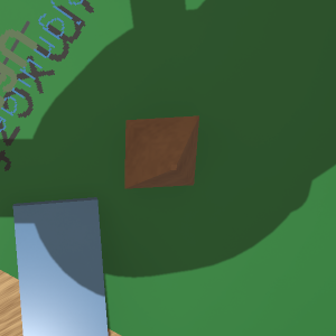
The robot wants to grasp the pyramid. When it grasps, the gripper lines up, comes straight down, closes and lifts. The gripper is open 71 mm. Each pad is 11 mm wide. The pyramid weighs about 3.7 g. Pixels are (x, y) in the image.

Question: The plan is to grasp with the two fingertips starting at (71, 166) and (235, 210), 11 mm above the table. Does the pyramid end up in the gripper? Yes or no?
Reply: No
